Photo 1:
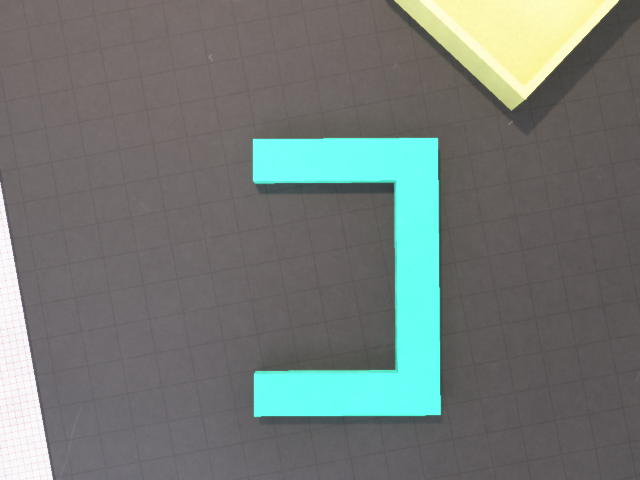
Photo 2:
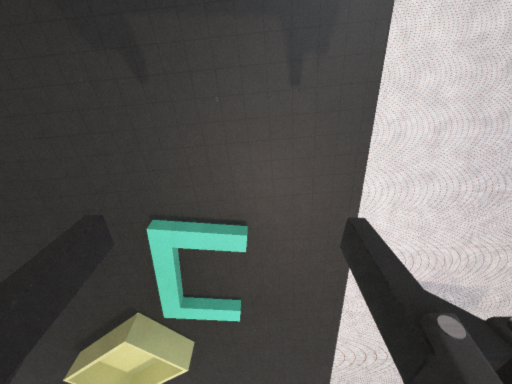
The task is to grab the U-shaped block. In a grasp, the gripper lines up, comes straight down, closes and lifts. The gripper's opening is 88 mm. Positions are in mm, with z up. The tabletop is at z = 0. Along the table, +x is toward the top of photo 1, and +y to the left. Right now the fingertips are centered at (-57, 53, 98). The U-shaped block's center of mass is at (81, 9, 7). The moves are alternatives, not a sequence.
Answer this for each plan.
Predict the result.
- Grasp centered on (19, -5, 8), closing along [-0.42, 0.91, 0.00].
It slips out as the fingers close.
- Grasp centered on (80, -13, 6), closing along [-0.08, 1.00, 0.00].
It's held firmly, and lifts cleanly.
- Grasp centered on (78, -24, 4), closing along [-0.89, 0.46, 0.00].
A finger hits the U-shaped block on the way in.
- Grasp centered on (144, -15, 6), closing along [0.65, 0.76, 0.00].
It slips out as the fingers close.
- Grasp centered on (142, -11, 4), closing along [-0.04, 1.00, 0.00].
A finger hits the U-shaped block on the way in.
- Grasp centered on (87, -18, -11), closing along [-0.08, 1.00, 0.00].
A finger hits the table on the way in.
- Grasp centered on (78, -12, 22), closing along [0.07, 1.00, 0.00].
The fingers miss it, and close on air.
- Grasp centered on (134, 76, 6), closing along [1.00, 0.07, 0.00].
The fingers miss it, and close on air.
